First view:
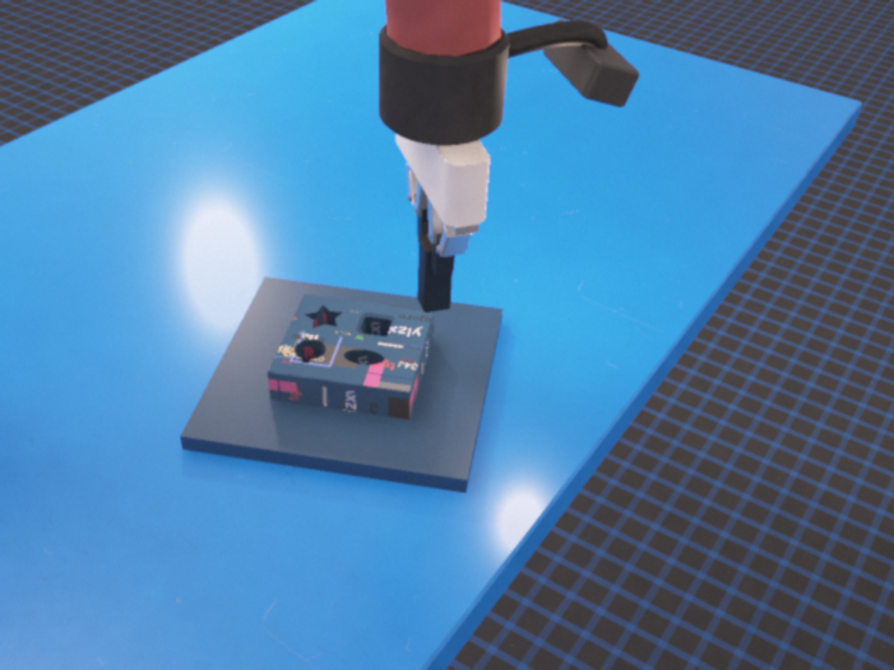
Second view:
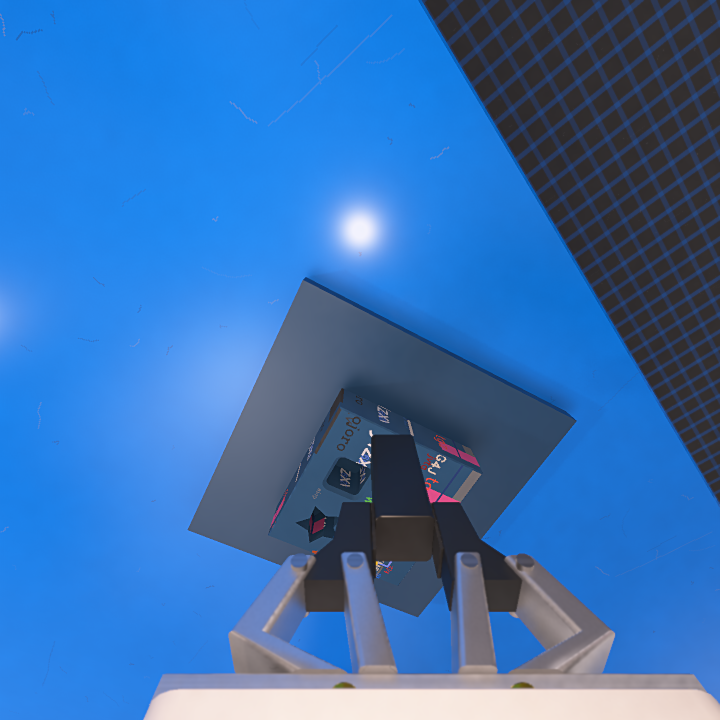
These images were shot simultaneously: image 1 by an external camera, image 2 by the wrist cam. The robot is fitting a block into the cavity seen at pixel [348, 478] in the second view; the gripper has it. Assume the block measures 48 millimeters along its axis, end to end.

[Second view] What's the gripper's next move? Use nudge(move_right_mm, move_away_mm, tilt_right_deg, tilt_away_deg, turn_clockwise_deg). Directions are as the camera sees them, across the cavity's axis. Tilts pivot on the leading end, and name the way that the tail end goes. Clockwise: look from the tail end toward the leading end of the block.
nudge(-21.3, 33.4, 0, 0, 27)
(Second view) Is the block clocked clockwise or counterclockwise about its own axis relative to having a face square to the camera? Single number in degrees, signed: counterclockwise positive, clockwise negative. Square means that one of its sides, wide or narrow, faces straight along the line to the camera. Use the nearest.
-8.6
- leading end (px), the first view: x=433, y=302
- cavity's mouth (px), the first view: x=375, y=324
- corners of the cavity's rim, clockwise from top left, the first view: x=364, y=313, x=392, y=317, x=386, y=335, x=358, y=331
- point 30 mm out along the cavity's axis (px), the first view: x=375, y=288
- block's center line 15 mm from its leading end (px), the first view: x=434, y=284
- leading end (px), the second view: x=391, y=452
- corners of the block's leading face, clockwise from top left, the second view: x=370, y=434, x=413, y=434, x=411, y=470, x=370, y=470
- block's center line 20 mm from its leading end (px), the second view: x=395, y=482
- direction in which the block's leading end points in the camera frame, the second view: [0.00, -0.33, 0.94]
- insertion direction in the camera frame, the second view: [0.00, -0.33, 0.94]
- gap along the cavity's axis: 26 mm
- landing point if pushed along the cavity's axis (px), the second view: x=387, y=422
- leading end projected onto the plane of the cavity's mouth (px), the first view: x=432, y=334
